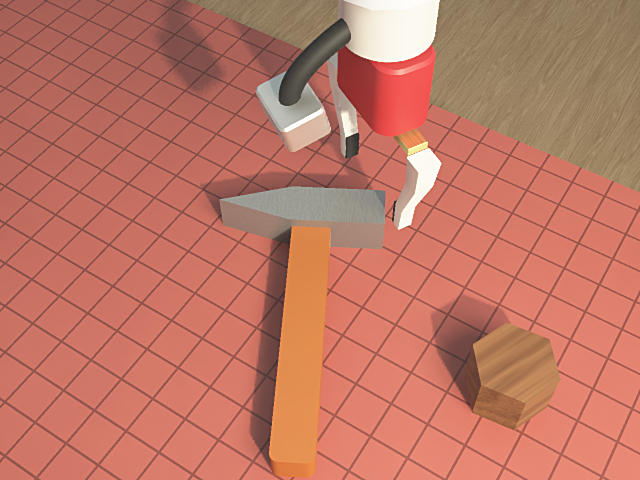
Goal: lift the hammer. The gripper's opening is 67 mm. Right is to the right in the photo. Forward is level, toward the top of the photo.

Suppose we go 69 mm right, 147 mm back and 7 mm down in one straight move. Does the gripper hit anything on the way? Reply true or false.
true
